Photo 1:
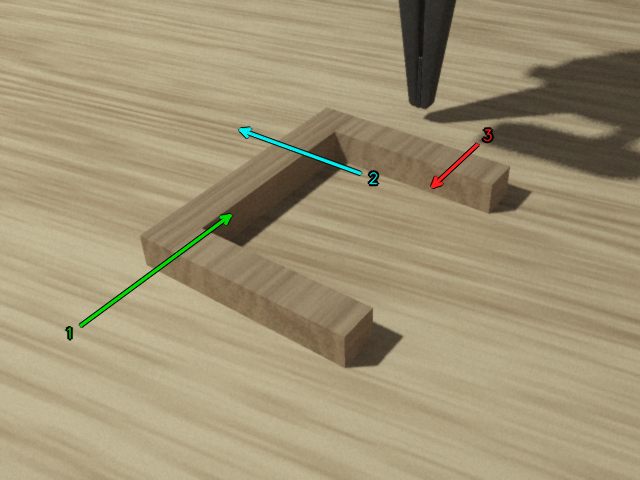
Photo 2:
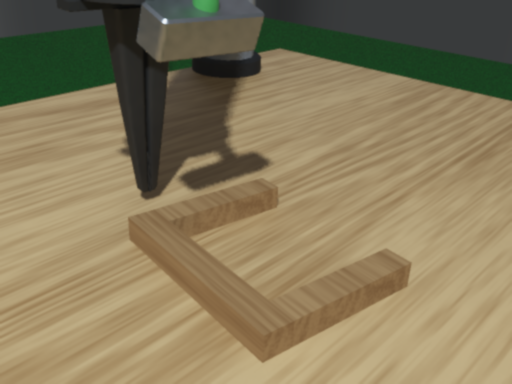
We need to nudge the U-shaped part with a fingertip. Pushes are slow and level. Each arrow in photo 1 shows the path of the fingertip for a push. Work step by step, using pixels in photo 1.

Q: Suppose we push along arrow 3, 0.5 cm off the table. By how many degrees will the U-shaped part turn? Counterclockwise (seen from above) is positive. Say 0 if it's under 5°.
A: Center of mass: (309, 204)
Path: (477, 144) to (432, 186)
Looking along the push, its line passes 3.7 cm left of the center of mass.
Pushing on the left turns it clockwise.
Answer: -6
